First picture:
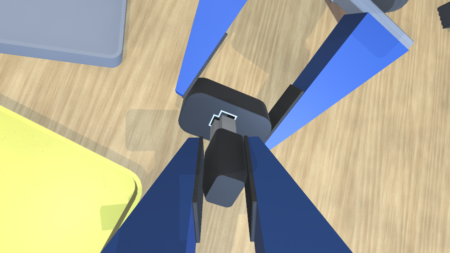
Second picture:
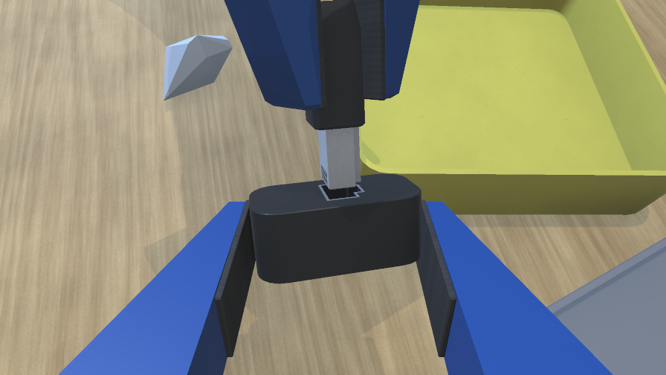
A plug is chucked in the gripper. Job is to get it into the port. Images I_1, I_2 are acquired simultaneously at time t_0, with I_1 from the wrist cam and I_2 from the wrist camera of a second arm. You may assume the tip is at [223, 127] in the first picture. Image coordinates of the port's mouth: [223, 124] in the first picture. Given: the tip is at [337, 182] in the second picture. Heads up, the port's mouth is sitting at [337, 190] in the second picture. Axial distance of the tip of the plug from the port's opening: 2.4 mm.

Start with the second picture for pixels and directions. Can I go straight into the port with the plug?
Yes. It's lined up and straight, so push it straight in.
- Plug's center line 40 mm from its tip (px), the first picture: [224, 187]
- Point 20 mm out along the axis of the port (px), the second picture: [333, 112]
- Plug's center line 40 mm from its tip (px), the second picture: [328, 13]
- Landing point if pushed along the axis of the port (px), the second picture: [338, 190]
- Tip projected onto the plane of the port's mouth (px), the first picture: [223, 124]
